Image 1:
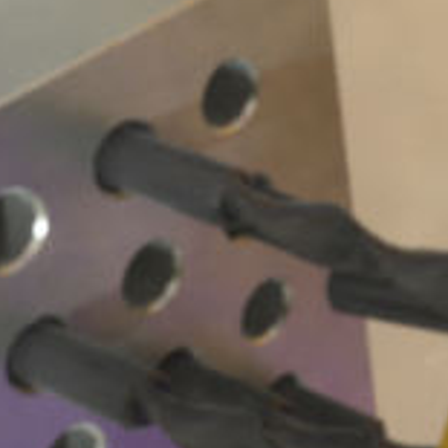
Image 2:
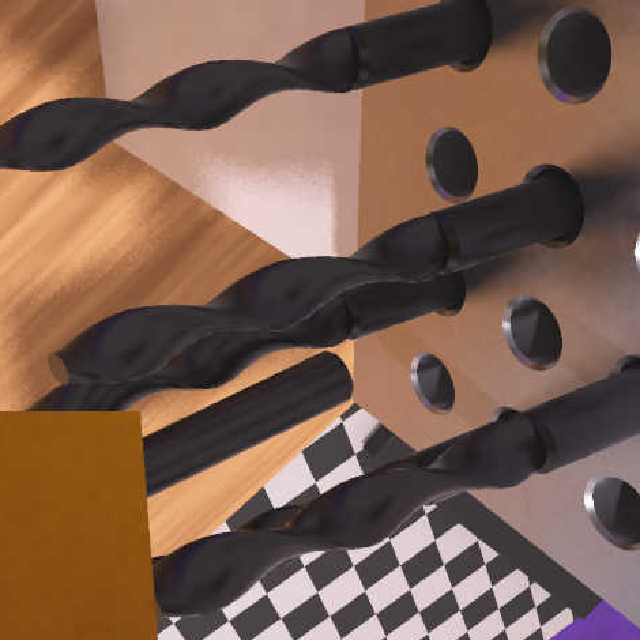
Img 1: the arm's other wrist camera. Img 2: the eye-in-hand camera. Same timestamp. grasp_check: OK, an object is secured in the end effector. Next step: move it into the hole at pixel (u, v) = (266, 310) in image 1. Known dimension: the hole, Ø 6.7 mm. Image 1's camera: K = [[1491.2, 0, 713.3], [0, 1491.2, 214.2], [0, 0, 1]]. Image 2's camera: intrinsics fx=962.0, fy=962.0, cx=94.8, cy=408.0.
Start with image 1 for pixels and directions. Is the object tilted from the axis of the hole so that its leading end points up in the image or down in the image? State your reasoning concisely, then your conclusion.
Leading end at (341, 283)
10 mm back along its center line: (430, 300)
If it were straight, that would be at (429, 318)
The difference has a component of 16.8 px up in the image
At about 11.25 px/mm, that's 16.8 / 11.25 = 1.5 mm
Its back end leans asin(1.5 / 10) = 9° that way, so its leading end points down in the image
Answer: down
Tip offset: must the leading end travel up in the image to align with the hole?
no
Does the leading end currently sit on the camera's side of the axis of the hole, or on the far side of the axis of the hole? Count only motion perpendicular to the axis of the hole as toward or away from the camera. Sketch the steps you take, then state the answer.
Image 1: leading end at (341, 283), hole at (266, 310)
Image 2: leading end at (341, 373), hole at (450, 165)
Let g be the gap along the axis, d the offset away from image 1's camera, and s the offset downward in image 1
s ≈ -5.2 mm
In image 1 it looks 5.1 mm out along the axis: 0.81 g + 0.58 d + 0.01 s = 5.1
In image 2 it looks 16.2 mm across the axis (down is positive): -0.96 d - 0.26 s = 16.2
Solving: g = 17.4 mm, d = -15.5 mm
Answer: camera's side
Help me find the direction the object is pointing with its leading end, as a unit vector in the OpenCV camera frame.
[-0.90, -0.13, 0.41]
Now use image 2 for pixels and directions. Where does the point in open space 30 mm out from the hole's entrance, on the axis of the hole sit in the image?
(183, 247)
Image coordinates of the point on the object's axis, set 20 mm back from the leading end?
(159, 460)
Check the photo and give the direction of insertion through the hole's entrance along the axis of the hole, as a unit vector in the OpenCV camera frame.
[0.91, -0.32, 0.26]
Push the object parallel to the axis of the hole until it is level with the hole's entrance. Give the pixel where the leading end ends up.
(483, 322)
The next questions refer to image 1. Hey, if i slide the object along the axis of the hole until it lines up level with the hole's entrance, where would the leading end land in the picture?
(198, 227)
